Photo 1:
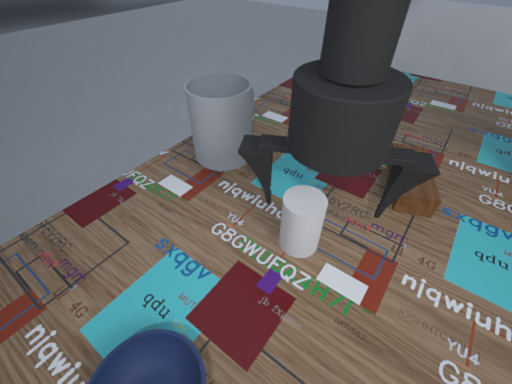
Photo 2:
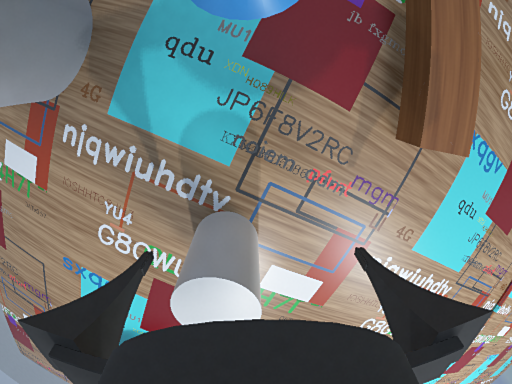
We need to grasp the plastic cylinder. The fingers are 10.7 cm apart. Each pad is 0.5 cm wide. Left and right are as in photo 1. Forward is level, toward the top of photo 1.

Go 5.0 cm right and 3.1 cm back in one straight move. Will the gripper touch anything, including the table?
Yes.
